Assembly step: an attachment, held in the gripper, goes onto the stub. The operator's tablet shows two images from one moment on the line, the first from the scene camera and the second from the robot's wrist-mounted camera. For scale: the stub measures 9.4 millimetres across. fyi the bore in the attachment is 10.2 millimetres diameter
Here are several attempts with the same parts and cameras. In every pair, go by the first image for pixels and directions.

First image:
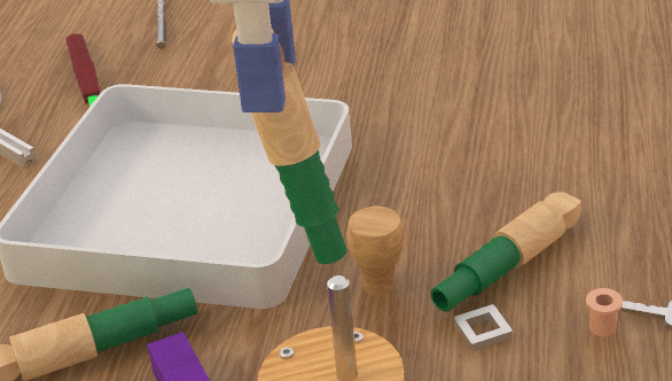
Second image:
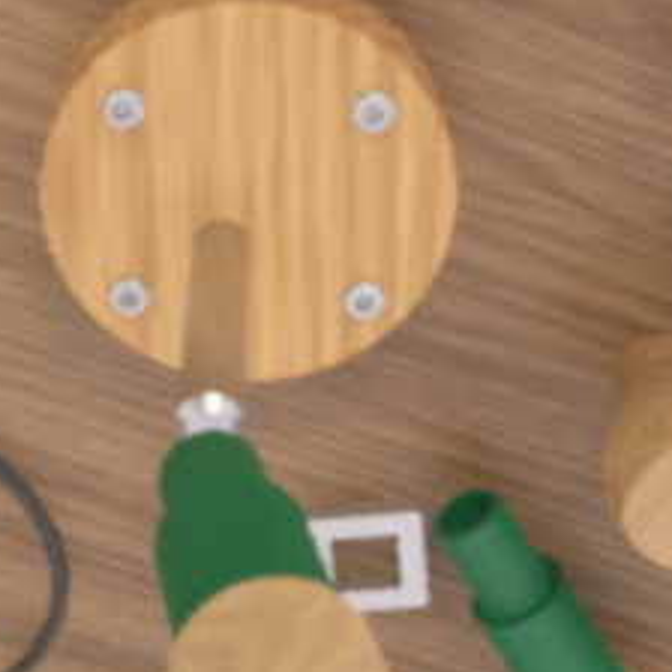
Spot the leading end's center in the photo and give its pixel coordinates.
(331, 255)

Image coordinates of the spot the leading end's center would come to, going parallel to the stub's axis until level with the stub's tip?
(334, 280)

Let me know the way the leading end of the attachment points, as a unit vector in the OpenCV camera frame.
[0.24, 0.85, 0.47]

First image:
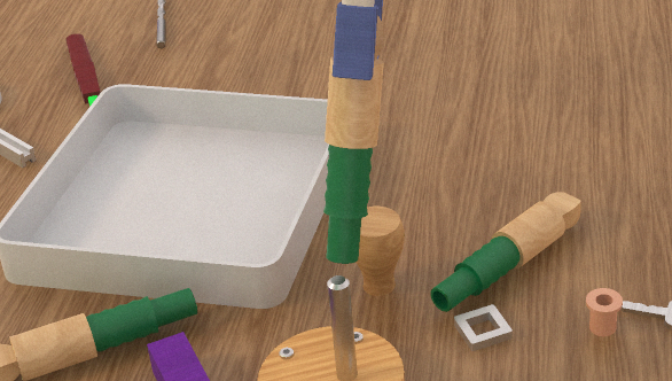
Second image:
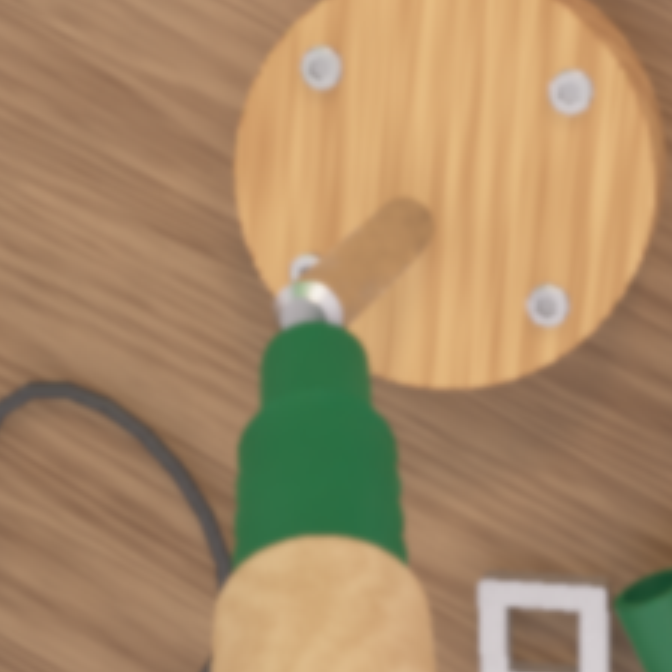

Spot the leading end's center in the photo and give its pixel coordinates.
(342, 258)

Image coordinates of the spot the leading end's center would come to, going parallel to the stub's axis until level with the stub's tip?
(343, 272)

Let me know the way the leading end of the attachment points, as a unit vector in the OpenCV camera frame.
[-0.10, 0.97, 0.24]
